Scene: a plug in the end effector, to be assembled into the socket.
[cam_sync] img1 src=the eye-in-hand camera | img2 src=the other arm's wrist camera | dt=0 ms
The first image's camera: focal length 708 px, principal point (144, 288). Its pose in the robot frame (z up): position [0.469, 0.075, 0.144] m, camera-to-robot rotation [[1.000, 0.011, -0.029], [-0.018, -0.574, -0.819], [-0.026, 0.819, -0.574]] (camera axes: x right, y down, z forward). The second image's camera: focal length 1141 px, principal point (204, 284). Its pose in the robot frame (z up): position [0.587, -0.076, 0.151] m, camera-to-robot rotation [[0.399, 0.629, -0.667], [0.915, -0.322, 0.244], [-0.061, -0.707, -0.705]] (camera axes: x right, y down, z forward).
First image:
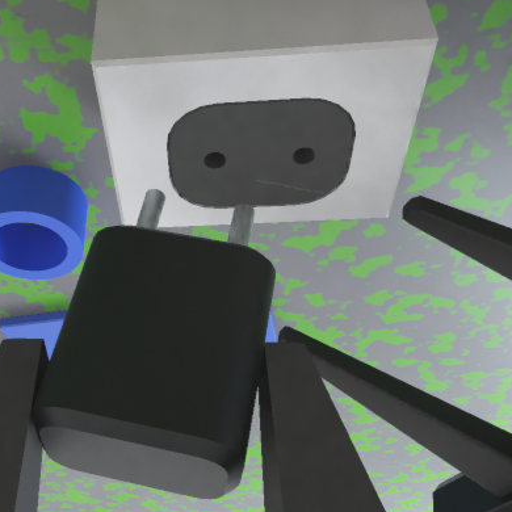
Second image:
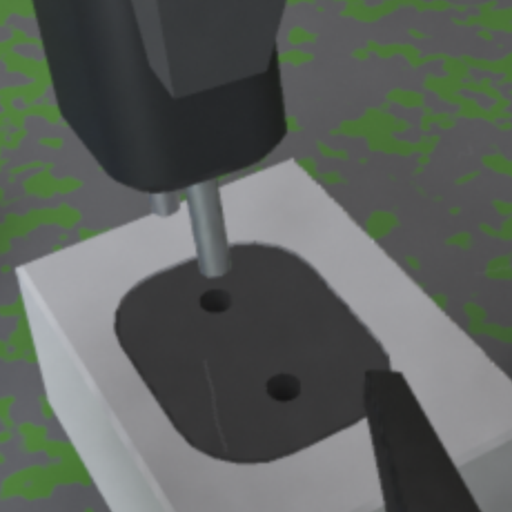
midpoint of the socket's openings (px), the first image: (259, 158)
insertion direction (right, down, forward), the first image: [0.03, -0.82, 0.57]
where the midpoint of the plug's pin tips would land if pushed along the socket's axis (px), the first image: (199, 166)
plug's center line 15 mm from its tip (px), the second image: (172, 144)
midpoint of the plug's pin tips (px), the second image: (190, 239)
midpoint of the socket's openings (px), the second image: (248, 342)
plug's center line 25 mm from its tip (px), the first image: (175, 297)
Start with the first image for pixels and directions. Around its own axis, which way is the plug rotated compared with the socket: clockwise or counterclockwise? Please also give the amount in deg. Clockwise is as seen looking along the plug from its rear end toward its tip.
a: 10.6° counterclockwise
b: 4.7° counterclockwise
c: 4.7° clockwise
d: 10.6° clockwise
c
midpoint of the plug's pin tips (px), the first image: (200, 201)
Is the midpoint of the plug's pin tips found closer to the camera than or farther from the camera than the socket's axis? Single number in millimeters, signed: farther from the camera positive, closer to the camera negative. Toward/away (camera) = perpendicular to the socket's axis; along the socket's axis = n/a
1.1
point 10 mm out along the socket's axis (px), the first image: (262, 192)
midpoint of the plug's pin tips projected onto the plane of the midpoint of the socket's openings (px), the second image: (195, 290)
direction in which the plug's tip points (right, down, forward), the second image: [0.15, 0.82, 0.55]
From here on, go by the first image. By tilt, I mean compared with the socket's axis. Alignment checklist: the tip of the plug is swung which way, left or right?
right
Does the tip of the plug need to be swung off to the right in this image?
No.
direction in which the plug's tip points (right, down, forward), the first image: [0.23, -0.80, 0.55]
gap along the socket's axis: 10.3 mm
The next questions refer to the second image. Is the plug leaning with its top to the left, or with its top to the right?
Top to the left
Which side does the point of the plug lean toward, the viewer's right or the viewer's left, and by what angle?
The viewer's right, 4.8°
